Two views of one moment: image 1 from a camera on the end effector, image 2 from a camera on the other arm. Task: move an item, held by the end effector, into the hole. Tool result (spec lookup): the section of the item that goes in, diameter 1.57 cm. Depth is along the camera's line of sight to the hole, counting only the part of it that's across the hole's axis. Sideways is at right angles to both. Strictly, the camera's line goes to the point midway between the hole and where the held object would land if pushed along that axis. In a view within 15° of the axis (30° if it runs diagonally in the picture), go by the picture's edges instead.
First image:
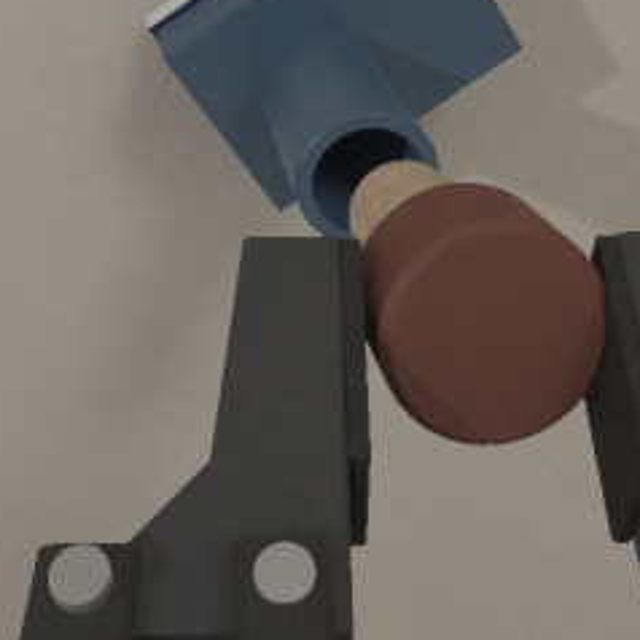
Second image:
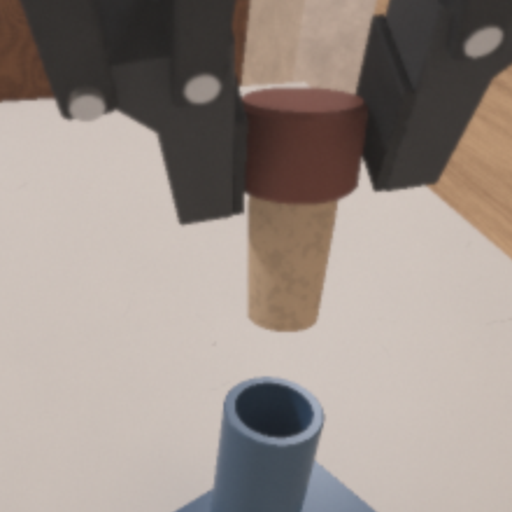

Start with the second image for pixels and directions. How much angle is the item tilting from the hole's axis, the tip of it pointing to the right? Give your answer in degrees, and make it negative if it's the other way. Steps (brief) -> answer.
Tip at x=282, y=315
30 mm back along its center line: x=296, y=162
If it were straight, that would be at x=307, y=173
The difference has a component of 13.6 px to the left
At about 5.88 px/mm, that's 13.6 / 5.88 = 2.3 mm
Its rear end leans asin(2.3 / 30) = 4° that way, so its tip points to the right
Final answer: 4
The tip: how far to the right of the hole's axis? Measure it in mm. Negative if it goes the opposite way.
-1.8
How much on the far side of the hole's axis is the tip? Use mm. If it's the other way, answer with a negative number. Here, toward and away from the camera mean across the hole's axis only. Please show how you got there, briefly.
The second image: tip at x=282, y=315, hole at x=273, y=409
The first image: tip at x=402, y=213, hole at x=368, y=181
Let g be the gap along the axis, d the offset away from the second image's camera, and s the offset to the right in the second image
s ≈ -1.8 mm
In the second image it looks 18.2 mm out along the axis: 0.73 g + 0.68 d + 0.01 s = 18.2
In the first image it looks 5.5 mm out along the axis: 0.45 g - 0.64 d + 0.62 s = 5.5
Solving: g = 20.9 mm, d = 4.4 mm
Final answer: 4.4
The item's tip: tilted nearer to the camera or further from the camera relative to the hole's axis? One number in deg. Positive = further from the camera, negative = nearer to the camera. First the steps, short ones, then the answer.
If it were straight, the item would be seen about 54° from end-on
It's seen about 63° from end-on
Its rear end leans 63 - 54 = 9° further from the camera, so its tip points nearer to the camera
Final answer: -9
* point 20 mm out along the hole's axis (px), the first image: x=402, y=245
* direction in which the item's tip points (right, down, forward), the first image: [-0.13, -0.18, 0.98]
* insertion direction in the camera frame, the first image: [-0.16, -0.33, 0.93]
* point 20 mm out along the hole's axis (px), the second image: x=288, y=333
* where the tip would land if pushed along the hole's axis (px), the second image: x=268, y=393
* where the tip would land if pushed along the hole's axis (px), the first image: x=367, y=150
